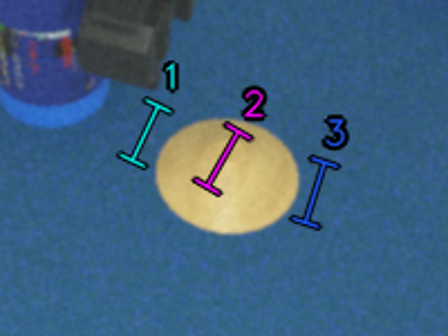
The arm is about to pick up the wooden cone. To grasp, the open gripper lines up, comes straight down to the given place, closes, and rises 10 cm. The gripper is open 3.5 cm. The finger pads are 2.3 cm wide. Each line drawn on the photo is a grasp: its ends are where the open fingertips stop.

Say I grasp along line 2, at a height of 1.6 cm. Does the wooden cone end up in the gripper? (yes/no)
no
